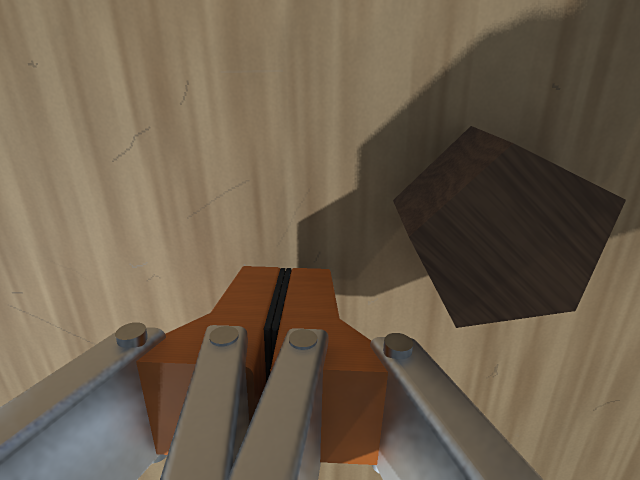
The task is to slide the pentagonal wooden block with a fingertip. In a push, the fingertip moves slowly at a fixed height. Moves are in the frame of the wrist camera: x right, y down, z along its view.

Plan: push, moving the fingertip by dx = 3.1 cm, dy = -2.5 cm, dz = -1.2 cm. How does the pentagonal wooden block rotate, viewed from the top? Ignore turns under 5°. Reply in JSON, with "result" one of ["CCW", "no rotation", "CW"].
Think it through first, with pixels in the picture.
The push goes from (286, 305) to (427, 198).
In the picture, it goes mostly right.
The center of mass is at (492, 227).
The push's line passes above the center of mass.
Pushing right, above the center of mass, turns it clockwise.
Answer: {"result": "CW"}

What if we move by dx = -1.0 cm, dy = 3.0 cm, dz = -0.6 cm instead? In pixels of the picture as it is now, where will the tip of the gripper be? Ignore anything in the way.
(239, 440)

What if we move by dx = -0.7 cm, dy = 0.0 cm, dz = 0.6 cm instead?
(262, 301)

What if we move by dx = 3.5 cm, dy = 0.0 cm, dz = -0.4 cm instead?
(435, 308)
